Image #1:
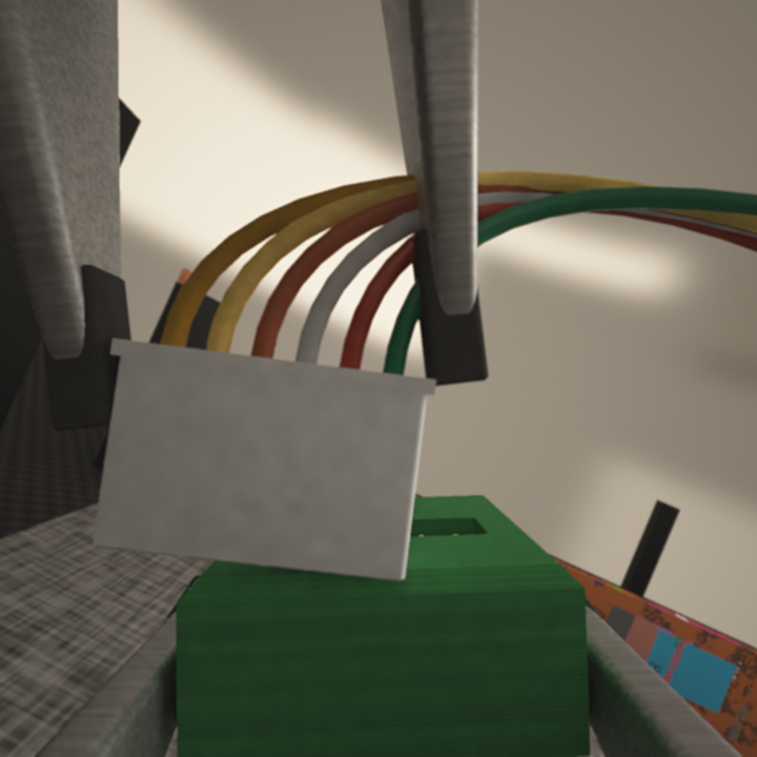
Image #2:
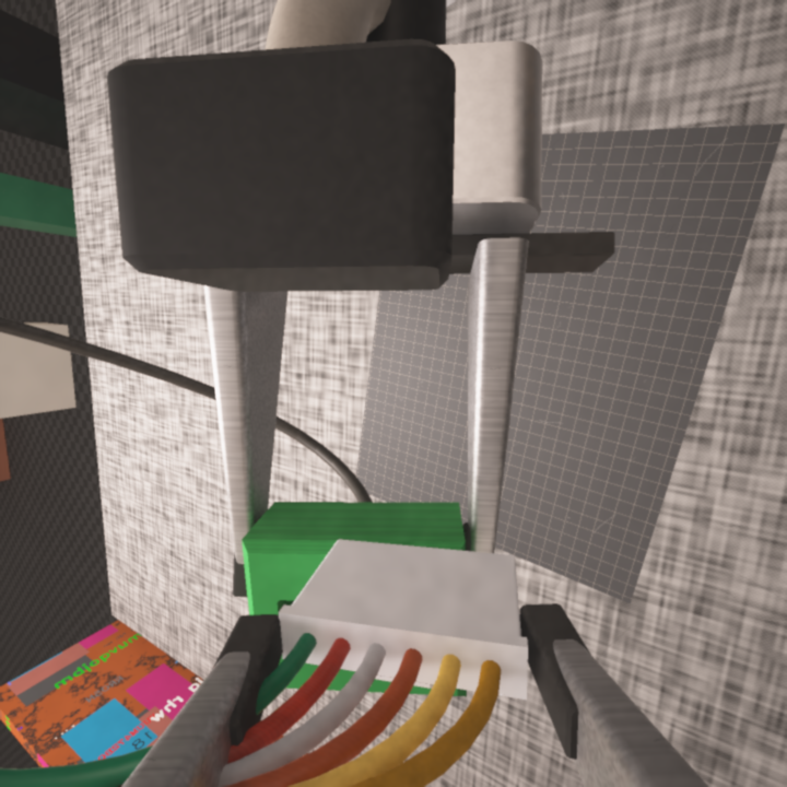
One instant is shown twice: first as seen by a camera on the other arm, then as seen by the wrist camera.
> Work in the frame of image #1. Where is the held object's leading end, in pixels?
(257, 551)
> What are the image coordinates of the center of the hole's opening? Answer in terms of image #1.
(369, 528)
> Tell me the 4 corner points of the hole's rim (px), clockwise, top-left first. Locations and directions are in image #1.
(262, 524), (474, 517), (488, 534), (249, 542)
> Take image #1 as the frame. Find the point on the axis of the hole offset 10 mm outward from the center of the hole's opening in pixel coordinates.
(368, 471)
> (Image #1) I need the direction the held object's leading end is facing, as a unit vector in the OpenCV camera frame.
[-0.13, 0.99, -0.04]
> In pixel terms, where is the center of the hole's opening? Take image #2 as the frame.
(359, 619)
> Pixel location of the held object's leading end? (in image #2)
(422, 564)
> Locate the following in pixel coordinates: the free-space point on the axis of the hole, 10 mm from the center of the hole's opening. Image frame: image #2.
(351, 651)
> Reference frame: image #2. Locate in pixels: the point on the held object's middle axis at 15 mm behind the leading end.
(408, 609)
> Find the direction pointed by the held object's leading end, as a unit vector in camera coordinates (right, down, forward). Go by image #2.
[0.23, -0.18, 0.96]
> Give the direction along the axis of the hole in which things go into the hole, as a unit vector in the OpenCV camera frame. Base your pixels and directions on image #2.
[0.09, -0.17, 0.98]
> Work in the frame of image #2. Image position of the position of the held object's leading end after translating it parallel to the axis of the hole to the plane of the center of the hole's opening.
(422, 556)
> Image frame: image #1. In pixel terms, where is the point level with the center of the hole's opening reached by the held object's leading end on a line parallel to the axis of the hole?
(258, 574)
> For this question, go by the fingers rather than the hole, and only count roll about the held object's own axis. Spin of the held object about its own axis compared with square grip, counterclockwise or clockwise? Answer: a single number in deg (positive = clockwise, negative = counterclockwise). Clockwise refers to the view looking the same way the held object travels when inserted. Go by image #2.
0
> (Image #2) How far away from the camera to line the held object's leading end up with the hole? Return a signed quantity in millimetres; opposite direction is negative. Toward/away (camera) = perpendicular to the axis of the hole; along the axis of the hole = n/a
+18.5
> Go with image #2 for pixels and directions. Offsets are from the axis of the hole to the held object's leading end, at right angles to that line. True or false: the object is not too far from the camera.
True
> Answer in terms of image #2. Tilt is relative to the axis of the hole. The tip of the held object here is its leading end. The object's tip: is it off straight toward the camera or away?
Toward, by 2°.
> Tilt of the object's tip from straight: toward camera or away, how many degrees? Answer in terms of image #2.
Toward, 2°
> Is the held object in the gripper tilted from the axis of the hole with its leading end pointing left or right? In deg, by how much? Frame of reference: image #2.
8° right
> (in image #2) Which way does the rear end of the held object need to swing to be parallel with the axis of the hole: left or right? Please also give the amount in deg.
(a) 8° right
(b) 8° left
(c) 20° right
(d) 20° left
a
